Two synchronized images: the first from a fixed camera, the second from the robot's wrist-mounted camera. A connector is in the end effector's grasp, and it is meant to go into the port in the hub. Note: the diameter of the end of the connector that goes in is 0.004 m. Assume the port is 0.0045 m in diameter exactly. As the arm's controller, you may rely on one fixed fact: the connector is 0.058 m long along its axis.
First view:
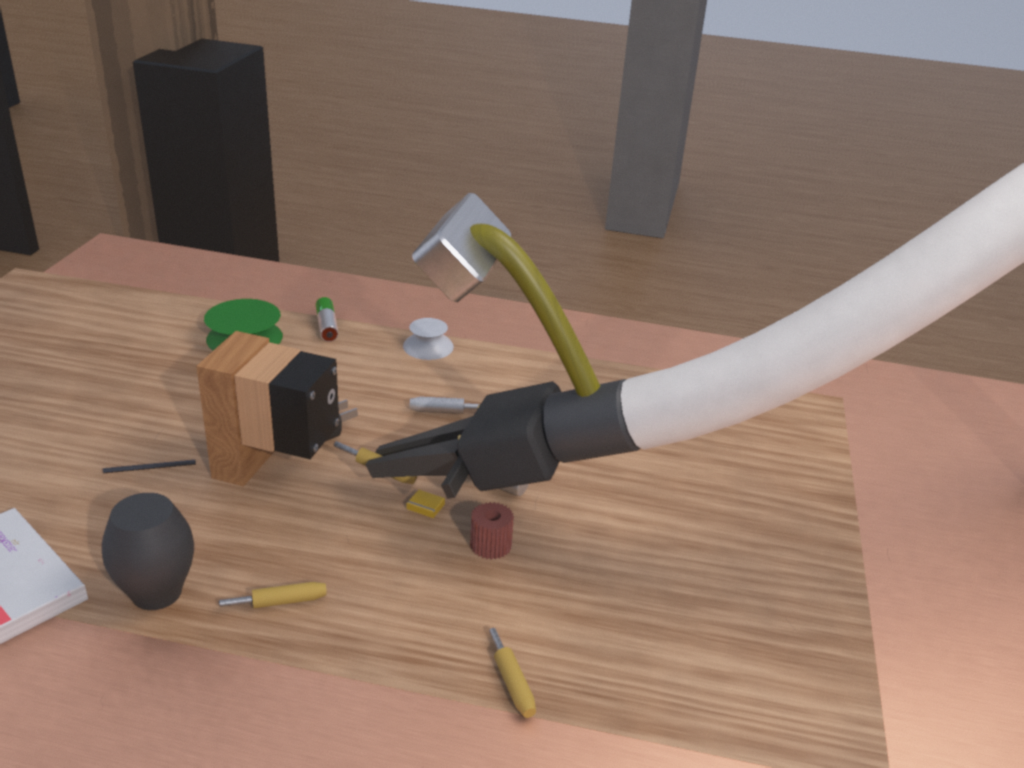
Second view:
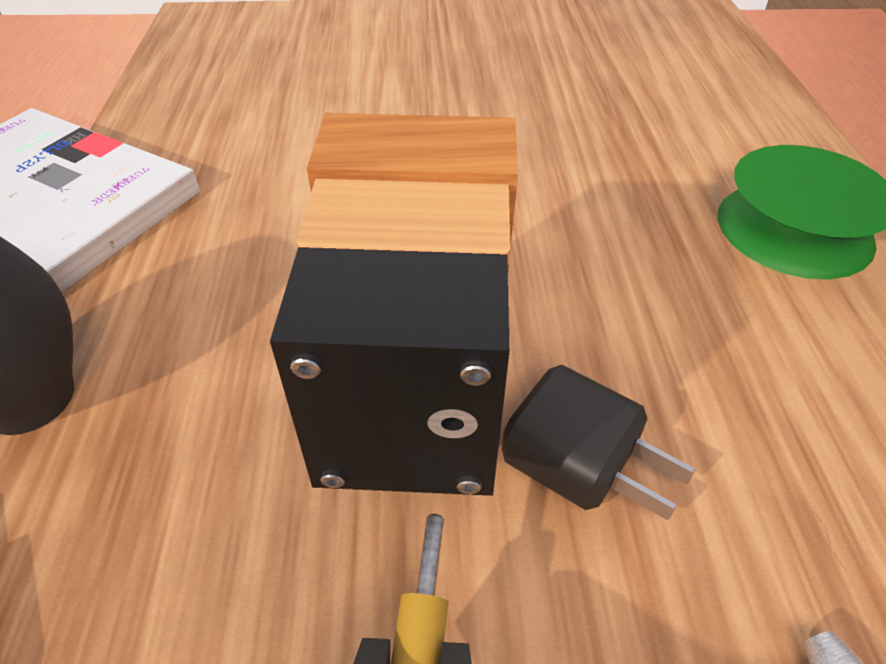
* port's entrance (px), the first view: (331, 396)
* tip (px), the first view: (334, 443)
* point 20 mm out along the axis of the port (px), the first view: (360, 403)
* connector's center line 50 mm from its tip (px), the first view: (404, 474)
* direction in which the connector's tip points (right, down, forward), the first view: [-0.91, -0.38, 0.19]
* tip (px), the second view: (435, 515)
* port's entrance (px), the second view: (452, 424)
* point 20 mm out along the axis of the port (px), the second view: (447, 520)
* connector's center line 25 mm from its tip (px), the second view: (420, 634)
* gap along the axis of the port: 0.2 cm
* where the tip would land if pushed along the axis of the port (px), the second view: (436, 506)
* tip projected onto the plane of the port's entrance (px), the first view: (331, 442)
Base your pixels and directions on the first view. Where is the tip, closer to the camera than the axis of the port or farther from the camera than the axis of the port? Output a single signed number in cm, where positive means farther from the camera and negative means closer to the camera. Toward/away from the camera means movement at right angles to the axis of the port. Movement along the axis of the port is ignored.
1.8
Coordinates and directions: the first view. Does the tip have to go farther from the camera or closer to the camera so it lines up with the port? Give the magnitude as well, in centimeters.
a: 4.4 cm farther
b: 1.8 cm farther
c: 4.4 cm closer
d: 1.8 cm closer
d
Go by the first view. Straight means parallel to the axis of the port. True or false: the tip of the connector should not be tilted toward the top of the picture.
True
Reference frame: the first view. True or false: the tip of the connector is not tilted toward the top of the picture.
False
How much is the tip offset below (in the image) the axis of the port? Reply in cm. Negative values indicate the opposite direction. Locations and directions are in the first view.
2.8
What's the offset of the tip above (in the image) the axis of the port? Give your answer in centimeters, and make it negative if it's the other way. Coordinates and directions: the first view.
-2.8
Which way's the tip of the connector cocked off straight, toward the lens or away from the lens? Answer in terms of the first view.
Toward
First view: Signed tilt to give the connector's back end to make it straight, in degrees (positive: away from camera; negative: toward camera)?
-3°
